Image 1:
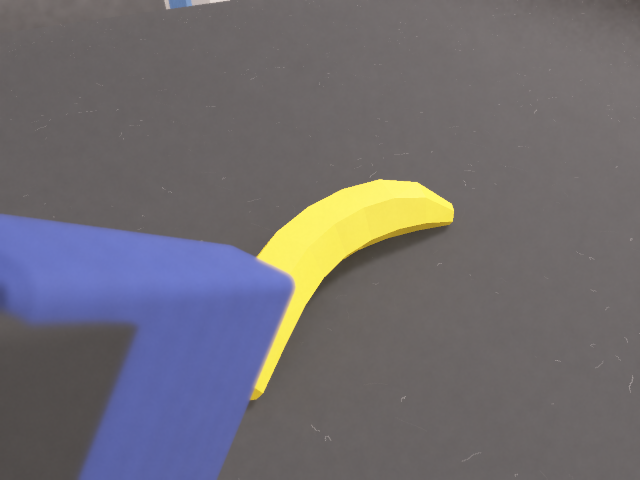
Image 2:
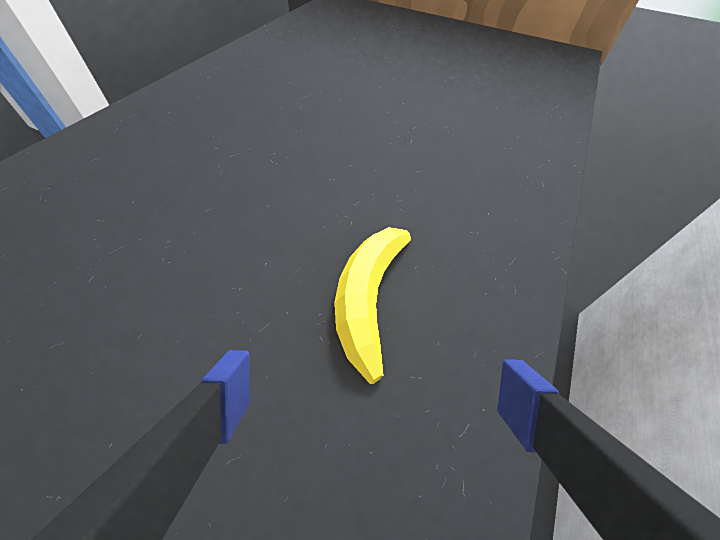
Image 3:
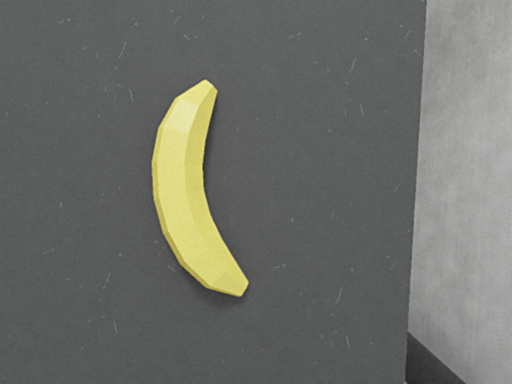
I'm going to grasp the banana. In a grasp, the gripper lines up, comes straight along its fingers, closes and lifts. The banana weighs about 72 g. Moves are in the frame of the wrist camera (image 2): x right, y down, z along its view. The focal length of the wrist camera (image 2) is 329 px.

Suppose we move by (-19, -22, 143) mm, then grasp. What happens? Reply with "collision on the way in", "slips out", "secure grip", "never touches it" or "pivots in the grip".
secure grip

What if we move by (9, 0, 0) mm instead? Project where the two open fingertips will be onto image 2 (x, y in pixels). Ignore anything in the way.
(274, 378) and (523, 386)

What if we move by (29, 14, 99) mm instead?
(345, 349) and (479, 353)
